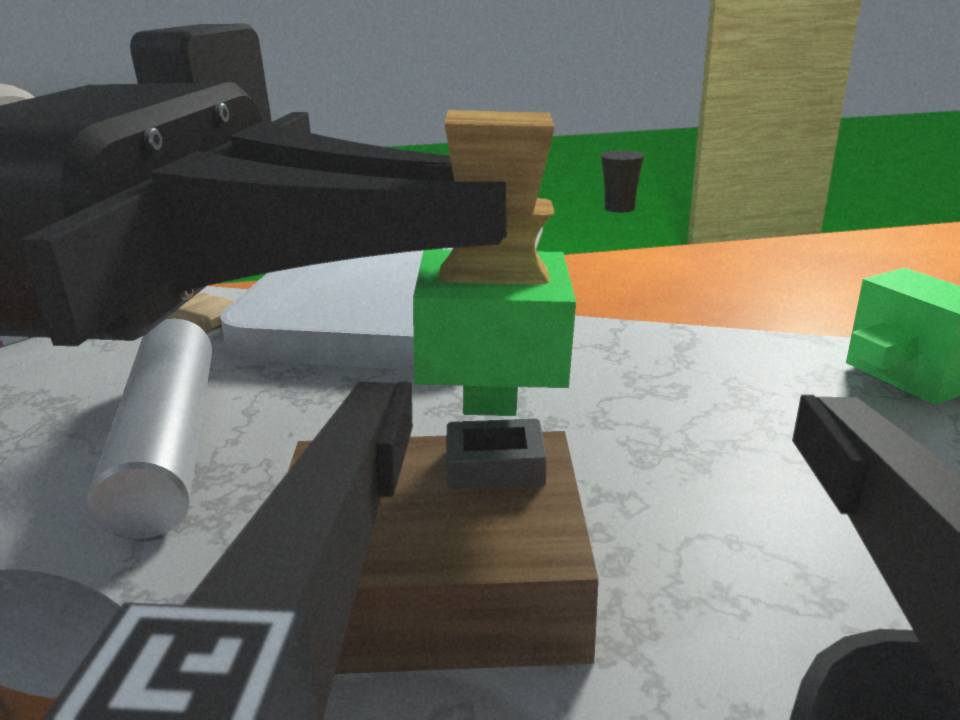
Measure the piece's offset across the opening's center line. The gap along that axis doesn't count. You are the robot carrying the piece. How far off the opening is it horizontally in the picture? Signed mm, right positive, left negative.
-1.1 mm

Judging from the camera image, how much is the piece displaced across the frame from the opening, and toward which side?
1.1 mm toward the left

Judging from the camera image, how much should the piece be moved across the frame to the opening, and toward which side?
1.1 mm toward the right

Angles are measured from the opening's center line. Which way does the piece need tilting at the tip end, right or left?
Right

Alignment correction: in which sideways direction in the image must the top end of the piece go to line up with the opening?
Left

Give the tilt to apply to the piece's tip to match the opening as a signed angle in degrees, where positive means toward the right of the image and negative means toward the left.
+3°

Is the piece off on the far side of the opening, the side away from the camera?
Yes

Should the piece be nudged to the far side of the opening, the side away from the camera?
No

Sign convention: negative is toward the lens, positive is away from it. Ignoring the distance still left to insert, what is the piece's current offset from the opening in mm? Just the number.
12.0

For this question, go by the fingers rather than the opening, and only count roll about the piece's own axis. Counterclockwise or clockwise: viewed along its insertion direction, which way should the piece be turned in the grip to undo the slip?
It should be turned clockwise in the grip.

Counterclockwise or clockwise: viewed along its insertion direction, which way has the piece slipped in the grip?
It has slipped counterclockwise in the grip.

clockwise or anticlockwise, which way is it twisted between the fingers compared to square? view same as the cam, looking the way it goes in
anticlockwise
